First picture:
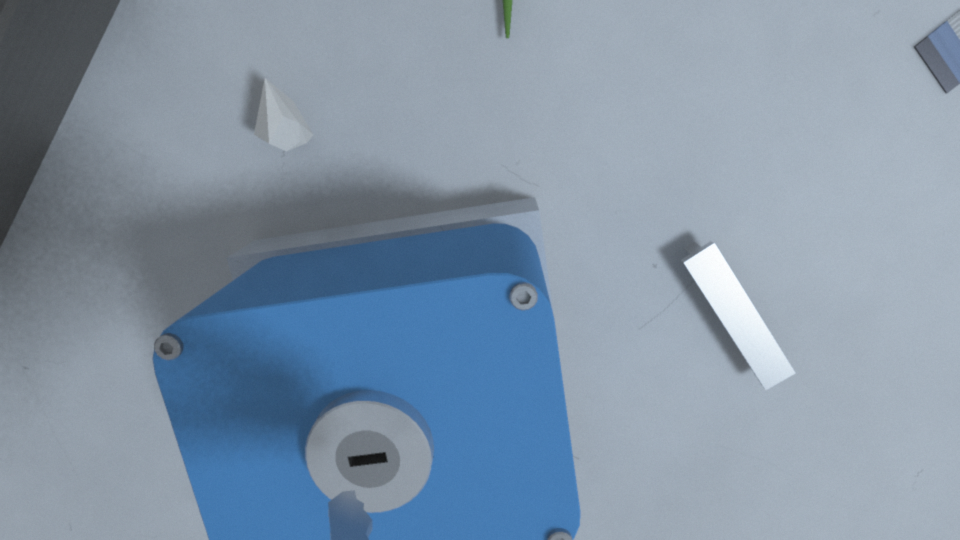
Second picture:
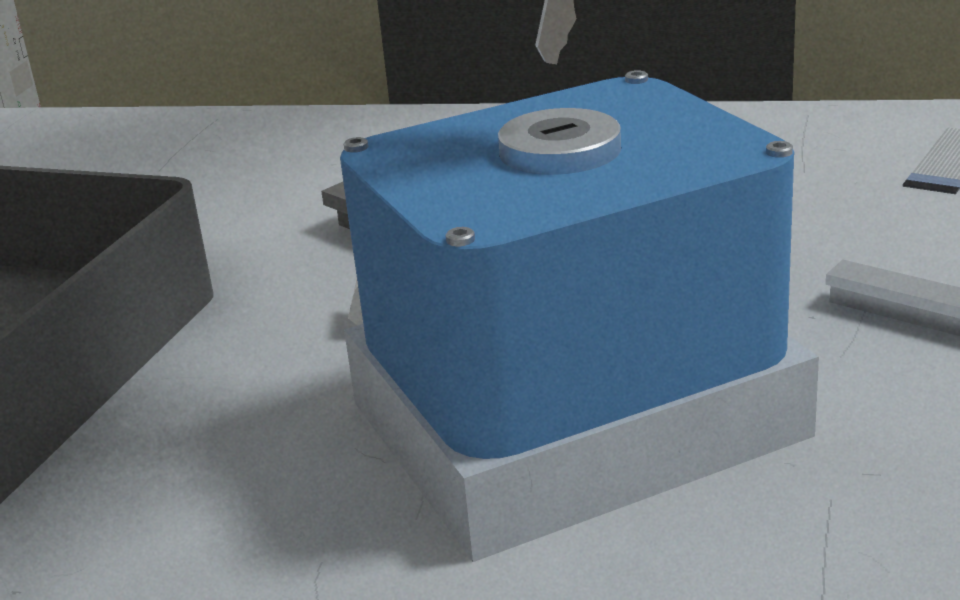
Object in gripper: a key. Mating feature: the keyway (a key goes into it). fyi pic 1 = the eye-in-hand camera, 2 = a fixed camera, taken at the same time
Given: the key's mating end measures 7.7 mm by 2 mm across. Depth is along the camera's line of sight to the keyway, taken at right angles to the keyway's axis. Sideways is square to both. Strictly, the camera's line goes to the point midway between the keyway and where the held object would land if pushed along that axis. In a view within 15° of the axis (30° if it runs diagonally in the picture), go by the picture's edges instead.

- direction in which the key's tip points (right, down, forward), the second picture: [-0.19, 0.92, 0.33]
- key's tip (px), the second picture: [550, 62]
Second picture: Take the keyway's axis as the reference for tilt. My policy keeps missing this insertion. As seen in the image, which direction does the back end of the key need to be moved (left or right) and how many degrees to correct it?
Left, 15 degrees
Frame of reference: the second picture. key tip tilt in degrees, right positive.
-15
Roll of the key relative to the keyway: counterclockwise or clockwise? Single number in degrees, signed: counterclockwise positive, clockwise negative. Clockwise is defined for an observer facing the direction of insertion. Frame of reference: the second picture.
-11
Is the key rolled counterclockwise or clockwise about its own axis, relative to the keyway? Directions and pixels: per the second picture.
clockwise
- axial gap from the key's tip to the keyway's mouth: 15 mm
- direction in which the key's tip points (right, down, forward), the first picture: [-0.27, -0.20, 0.94]
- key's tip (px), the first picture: [348, 495]
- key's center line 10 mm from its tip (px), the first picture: [353, 527]
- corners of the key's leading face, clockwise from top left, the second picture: [544, 61], [554, 62], [556, 64], [546, 62]
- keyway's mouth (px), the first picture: [367, 459]
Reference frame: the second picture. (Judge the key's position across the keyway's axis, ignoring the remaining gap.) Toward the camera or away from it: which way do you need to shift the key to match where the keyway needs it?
Toward
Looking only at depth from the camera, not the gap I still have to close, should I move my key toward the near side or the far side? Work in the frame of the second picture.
Toward the near side.
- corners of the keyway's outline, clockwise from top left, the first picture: [347, 456], [385, 451], [388, 462], [349, 466]
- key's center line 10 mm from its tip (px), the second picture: [560, 16]
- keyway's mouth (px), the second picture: [558, 128]
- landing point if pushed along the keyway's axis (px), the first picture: [364, 452]
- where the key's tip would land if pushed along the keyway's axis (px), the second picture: [554, 126]
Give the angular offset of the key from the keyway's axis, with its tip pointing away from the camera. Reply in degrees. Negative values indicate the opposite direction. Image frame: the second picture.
-9
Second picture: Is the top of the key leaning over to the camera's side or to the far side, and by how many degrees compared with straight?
To the far side, 9 degrees.
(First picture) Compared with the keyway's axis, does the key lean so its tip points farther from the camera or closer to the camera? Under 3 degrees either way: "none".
farther
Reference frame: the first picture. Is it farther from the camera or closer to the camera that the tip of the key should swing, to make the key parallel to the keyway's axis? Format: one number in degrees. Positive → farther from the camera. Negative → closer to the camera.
-10
